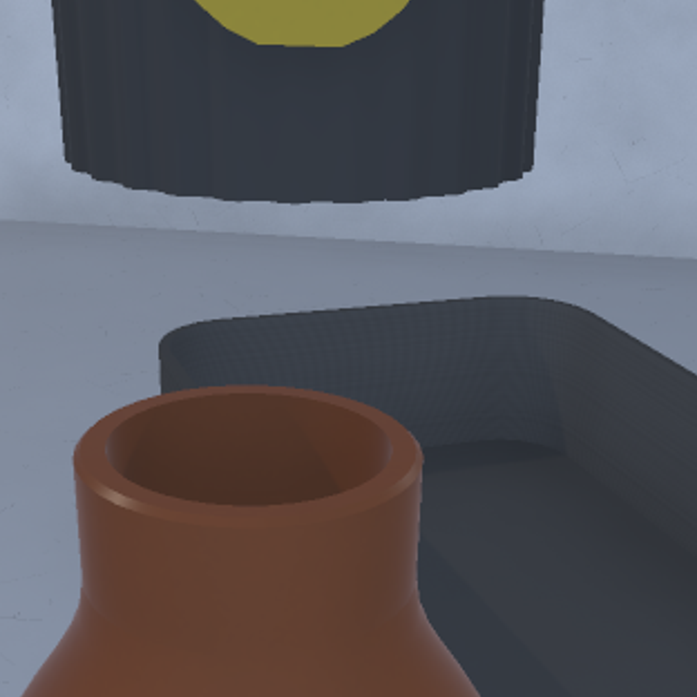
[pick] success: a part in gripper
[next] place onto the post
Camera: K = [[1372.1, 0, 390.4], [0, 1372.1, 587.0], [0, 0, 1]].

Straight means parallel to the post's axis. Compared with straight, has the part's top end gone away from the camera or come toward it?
Away
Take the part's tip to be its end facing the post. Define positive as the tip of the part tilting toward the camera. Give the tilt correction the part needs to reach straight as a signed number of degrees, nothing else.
-2
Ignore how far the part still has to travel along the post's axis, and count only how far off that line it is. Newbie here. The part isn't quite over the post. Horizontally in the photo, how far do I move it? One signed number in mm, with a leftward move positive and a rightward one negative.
+4.6 mm
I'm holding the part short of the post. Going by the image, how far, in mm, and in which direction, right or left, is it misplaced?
4.6 mm, right
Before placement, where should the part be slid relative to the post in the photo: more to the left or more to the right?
It should be slid more to the left.
